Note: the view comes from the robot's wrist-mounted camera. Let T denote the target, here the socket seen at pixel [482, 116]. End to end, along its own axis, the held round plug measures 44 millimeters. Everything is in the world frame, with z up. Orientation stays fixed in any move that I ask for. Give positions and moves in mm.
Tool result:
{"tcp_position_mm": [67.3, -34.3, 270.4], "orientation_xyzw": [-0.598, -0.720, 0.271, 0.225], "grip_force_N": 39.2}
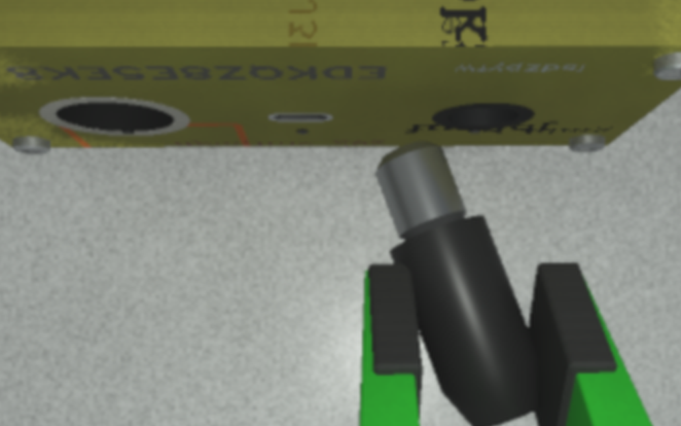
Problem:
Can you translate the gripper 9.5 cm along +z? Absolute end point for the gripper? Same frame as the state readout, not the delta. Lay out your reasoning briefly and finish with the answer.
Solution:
Now at [67.3, -34.3, 270.4]
Move by [0.0, 0.0, 95.0]
x: 67.3 + 0.0 = 67.3
y: -34.3 + 0.0 = -34.3
z: 270.4 + 95.0 = 365.4
Final answer: [67.3, -34.3, 365.4]
